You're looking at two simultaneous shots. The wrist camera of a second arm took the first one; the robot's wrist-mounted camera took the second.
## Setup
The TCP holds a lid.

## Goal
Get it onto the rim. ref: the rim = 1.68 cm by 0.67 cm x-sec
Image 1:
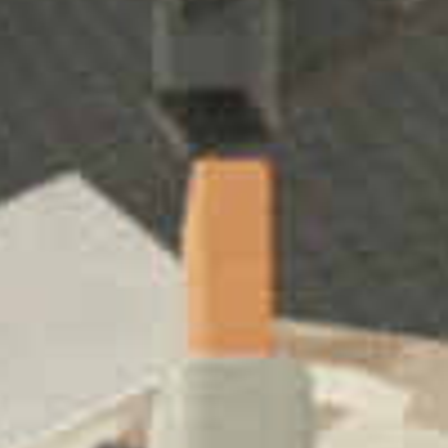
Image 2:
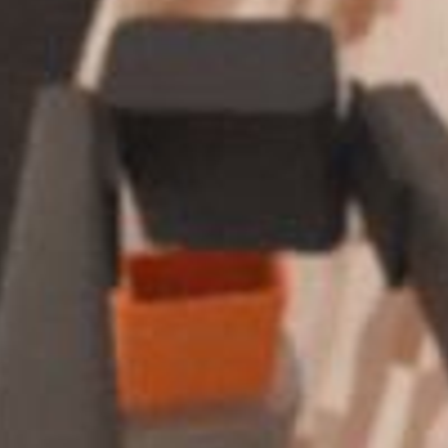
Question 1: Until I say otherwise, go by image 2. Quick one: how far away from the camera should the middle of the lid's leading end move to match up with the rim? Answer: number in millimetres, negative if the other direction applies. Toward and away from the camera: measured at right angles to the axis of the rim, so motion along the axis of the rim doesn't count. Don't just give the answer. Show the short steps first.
Image 2: leading end at (246, 209), rim at (202, 273)
Image 1: leading end at (217, 119), rim at (224, 201)
Let g be the gap along the axis, d the offset away from image 2's camera, and s the offset to the right in image 2
s ≈ 3.4 mm
In image 2 it looks 6.6 mm out along the axis: 0.52 g + 0.86 d - 0.01 s = 6.6
In image 1 it looks 8.2 mm out along the axis: 0.89 g - 0.08 d - 0.44 s = 8.2
Solving: g = 11.0 mm, d = 1.1 mm
Answer: -1.1

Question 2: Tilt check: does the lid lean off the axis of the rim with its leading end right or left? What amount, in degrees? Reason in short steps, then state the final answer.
Leading end at (246, 209)
20 mm back along its center line: (222, 93)
If it were straight, that would be at (264, 85)
The difference has a component of 40.5 px left
At about 11.5 px/mm, that's 40.5 / 11.5 = 3.5 mm
Its rear end leans asin(3.5 / 20) = 10° that way, so its leading end points right
Answer: Right, 10°

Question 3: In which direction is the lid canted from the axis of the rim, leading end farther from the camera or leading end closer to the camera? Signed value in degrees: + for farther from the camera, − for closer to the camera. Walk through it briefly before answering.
Leading end at (246, 209)
20 mm back along its center line: (222, 93)
If it were straight, that would be at (264, 85)
The difference has a component of 11.0 px closer to the camera
At about 9.21 px/mm, that's 11.0 / 9.21 = 1.2 mm
Its rear end leans asin(1.2 / 20) = 3° that way, so its leading end points farther from the camera
Answer: 3

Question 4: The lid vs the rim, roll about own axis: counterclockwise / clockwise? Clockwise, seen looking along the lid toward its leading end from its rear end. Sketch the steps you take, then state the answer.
Across its leading end, its midline runs from (144, 206) to (350, 212)
Matched to the rim, that would run from (144, 228) to (348, 189)
So it's rolled about 15° clockwise
Answer: Clockwise

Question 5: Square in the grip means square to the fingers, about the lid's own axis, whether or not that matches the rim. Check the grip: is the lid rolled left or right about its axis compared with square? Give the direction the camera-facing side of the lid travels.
Left
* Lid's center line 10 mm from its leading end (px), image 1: (218, 23)
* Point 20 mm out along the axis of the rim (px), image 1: (220, 20)
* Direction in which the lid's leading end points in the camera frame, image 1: [-0.02, 0.99, -0.14]
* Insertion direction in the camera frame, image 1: [-0.01, 0.95, -0.32]
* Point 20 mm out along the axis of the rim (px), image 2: (216, 161)
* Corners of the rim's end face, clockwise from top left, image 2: (114, 252), (279, 237), (291, 294), (123, 310)
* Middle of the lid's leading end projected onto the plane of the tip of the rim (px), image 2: (237, 268)
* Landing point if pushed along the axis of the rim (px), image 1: (218, 217)
